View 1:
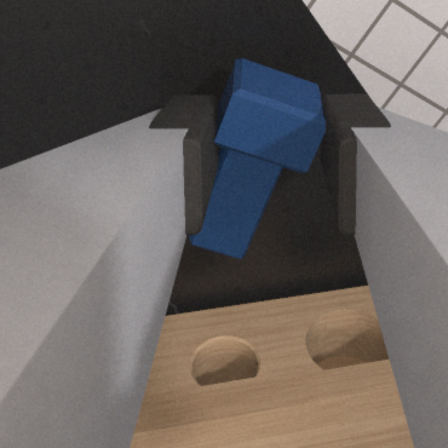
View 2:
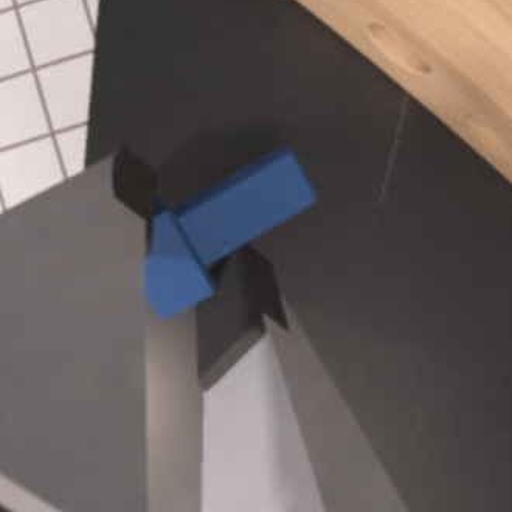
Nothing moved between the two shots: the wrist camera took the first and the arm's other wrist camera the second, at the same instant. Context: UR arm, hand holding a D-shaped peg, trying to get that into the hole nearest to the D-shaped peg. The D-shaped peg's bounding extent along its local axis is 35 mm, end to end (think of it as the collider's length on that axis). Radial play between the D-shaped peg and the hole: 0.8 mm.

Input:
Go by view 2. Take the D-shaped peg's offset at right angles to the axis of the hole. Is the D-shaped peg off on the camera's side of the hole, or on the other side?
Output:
the other side

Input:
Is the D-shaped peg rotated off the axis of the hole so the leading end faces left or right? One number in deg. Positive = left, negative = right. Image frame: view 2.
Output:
-21

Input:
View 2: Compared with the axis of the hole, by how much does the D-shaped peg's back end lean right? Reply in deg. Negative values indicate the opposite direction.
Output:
-21

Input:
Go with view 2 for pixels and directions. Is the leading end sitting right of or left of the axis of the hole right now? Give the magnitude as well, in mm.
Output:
0 mm

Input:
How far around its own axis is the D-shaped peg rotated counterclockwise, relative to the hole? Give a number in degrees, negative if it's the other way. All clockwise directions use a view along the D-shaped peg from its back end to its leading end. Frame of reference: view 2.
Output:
-12

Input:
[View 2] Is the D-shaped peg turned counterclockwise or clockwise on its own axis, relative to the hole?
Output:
clockwise
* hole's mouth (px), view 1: (224, 363)
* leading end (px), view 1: (216, 244)
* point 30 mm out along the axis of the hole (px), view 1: (219, 247)
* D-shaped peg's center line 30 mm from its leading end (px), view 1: (271, 109)
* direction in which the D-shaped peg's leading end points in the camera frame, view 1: [-0.35, 0.87, 0.35]
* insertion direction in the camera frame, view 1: [0.01, 0.90, 0.44]
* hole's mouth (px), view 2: (398, 49)
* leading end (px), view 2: (302, 172)
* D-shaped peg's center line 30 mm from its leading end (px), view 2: (157, 257)
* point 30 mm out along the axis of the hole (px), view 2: (298, 179)
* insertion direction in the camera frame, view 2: [0.62, -0.79, -0.02]
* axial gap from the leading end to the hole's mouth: 28 mm
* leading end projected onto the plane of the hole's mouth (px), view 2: (393, 53)
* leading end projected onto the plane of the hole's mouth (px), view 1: (221, 350)

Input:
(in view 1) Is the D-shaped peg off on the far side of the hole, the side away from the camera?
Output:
Yes

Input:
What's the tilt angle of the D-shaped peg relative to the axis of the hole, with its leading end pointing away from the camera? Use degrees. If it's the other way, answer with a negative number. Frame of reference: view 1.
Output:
-2

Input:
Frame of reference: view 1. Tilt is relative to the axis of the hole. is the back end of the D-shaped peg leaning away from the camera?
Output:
yes
